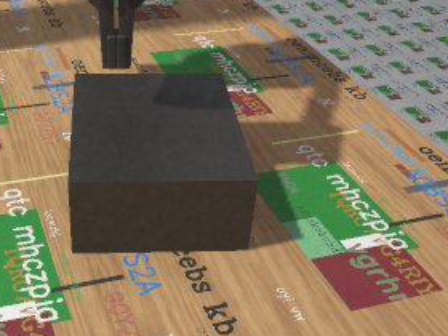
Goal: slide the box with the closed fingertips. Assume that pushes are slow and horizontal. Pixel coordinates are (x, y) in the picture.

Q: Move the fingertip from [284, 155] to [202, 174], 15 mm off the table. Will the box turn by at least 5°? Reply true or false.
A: true

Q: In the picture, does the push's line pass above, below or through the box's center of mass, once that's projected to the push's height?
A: Below it

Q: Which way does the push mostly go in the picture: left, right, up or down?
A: left
